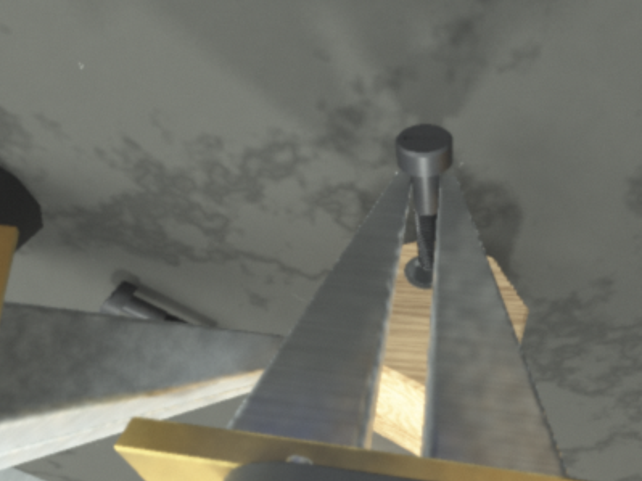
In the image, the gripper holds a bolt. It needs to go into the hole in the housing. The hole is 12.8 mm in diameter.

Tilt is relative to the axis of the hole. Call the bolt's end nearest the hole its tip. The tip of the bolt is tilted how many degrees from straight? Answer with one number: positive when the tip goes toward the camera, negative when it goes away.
-3°
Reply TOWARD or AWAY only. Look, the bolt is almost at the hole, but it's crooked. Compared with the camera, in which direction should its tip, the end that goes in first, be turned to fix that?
TOWARD
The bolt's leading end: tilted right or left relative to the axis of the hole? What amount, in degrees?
right, 7 degrees
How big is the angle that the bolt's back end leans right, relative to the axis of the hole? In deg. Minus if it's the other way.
-7
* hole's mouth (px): [425, 271]
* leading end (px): [430, 261]
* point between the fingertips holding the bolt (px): [426, 176]
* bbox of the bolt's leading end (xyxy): [418, 252, 441, 270]
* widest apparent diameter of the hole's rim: 25 px
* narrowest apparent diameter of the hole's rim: 19 px
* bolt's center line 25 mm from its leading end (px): [428, 226]
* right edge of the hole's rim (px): [437, 273]
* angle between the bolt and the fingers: 87 degrees
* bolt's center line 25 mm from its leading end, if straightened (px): [434, 225]
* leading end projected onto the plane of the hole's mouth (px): [428, 274]
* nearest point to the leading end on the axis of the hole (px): [426, 258]
